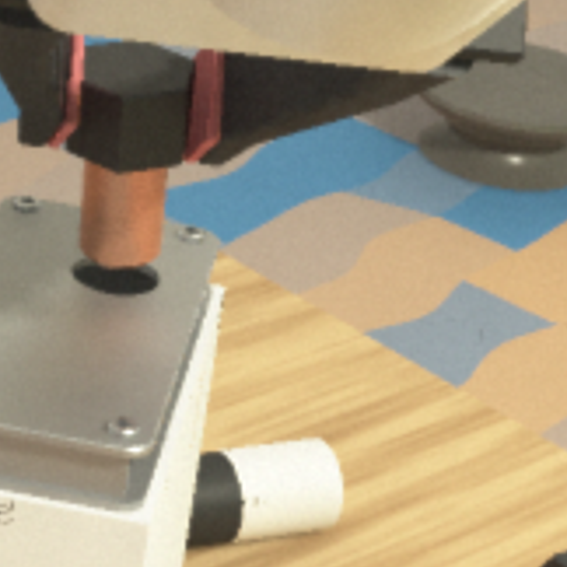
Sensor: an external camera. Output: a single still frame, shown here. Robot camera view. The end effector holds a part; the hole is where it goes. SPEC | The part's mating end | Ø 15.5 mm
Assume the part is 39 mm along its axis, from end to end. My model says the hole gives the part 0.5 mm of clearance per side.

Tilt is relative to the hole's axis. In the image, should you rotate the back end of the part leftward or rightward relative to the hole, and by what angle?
Rightward, 3°

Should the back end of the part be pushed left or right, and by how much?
Right, 3°

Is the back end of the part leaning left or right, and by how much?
Left, 3°

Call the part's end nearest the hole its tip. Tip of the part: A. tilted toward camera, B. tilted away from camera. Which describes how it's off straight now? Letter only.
B

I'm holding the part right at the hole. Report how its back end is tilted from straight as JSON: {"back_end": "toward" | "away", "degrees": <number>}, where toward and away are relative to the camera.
{"back_end": "toward", "degrees": 4}
